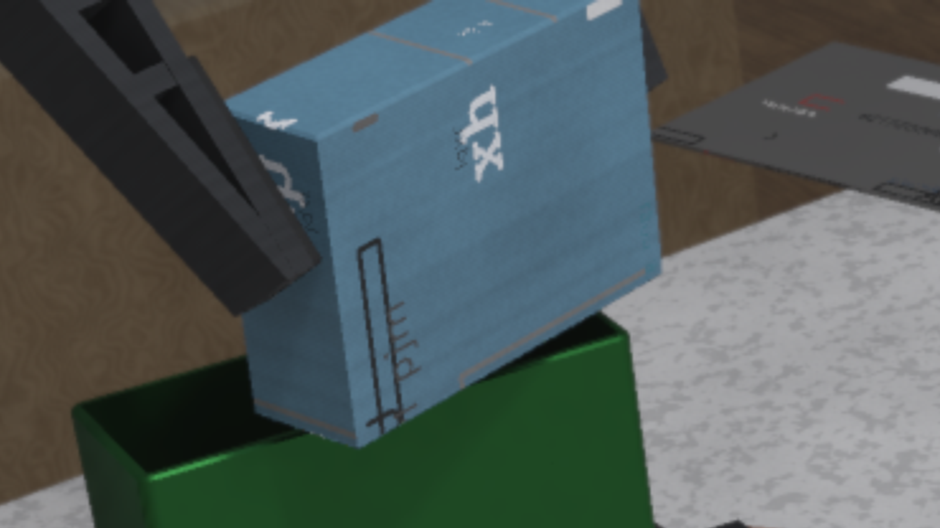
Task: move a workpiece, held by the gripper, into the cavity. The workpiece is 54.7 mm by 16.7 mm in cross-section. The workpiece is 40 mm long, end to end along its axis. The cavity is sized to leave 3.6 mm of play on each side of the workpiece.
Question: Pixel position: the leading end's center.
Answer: [465, 344]

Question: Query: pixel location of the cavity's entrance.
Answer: [351, 368]

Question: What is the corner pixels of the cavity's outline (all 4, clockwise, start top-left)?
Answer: [79, 405], [539, 272], [619, 332], [146, 473]

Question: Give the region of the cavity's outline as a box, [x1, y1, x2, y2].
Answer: [79, 272, 619, 473]

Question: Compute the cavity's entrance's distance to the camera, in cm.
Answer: 52.5 cm

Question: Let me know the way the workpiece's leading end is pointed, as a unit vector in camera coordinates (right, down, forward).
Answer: [0.03, 0.85, 0.52]

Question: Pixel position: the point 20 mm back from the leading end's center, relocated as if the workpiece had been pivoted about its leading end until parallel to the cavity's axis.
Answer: [441, 192]

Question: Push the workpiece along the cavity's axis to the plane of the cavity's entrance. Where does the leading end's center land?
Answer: [469, 373]

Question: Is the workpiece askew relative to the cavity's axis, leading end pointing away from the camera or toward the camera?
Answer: away

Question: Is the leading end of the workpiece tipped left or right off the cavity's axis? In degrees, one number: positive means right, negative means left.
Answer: -2

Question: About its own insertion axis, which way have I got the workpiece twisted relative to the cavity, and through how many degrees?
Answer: Counterclockwise, through 23 degrees.

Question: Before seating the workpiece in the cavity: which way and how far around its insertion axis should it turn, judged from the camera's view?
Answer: clockwise 23°

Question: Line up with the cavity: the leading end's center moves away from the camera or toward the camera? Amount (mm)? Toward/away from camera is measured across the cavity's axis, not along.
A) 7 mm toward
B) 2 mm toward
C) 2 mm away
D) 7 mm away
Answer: D

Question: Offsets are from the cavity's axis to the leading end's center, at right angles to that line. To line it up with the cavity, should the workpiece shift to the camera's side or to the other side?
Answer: the other side
